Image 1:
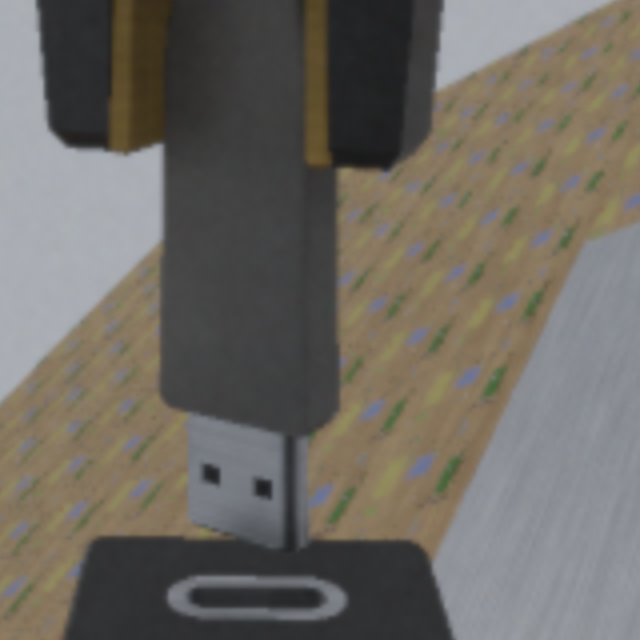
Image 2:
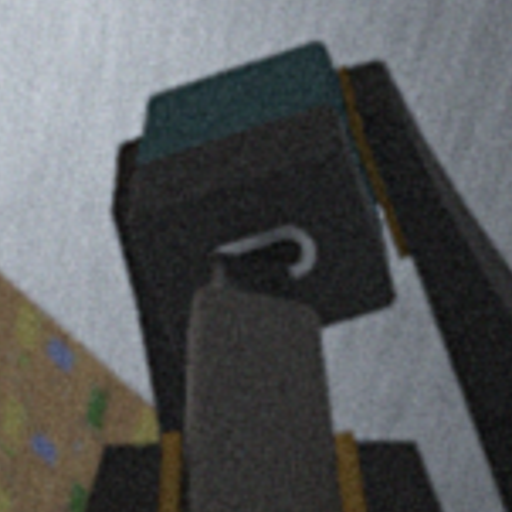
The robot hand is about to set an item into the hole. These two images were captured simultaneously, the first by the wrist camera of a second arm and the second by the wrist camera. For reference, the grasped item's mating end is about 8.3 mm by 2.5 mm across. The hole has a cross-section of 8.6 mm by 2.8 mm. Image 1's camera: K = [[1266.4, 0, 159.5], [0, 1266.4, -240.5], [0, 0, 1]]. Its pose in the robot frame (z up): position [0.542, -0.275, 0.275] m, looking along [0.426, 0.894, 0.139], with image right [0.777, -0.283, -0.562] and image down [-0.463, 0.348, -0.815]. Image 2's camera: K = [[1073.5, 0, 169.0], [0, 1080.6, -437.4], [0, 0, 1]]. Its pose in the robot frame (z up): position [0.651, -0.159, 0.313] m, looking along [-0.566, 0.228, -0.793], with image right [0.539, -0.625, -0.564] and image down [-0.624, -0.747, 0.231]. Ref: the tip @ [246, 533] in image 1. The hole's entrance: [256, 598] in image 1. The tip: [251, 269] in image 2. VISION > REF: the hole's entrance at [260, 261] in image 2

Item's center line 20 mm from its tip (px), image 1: [248, 195]
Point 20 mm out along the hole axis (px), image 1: [248, 250]
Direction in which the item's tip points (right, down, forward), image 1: [-0.02, 0.99, -0.17]
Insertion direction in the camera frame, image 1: [0.01, 0.99, -0.15]
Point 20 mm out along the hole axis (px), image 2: [265, 433]
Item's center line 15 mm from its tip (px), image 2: [256, 391]
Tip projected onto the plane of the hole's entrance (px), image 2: [250, 248]
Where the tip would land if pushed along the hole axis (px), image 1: [248, 585]
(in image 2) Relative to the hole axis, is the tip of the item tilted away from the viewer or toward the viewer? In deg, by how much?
1.7° away
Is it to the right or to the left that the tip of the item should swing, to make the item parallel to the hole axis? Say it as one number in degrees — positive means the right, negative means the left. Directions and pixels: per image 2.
1.2
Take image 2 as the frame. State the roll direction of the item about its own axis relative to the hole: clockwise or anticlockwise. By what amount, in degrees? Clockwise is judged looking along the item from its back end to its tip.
30.2° clockwise
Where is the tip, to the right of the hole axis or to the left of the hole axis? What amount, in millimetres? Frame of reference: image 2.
1.0 mm left
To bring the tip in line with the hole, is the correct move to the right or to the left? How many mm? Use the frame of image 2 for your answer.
1.0 mm right
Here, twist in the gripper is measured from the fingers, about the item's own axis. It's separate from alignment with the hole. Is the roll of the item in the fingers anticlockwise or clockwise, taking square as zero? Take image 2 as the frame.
Clockwise
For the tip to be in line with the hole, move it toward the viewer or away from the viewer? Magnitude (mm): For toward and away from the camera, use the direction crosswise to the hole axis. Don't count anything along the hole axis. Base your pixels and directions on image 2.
1.2 mm away
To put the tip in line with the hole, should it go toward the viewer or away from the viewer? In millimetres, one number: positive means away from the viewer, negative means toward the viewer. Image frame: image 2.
1.2
